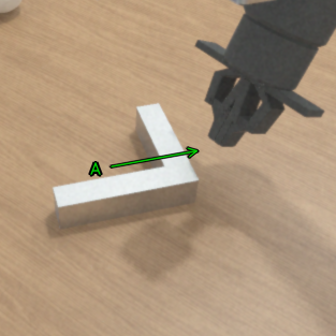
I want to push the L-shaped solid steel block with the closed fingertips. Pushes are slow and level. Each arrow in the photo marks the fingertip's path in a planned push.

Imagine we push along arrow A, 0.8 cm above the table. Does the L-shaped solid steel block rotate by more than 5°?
Yes
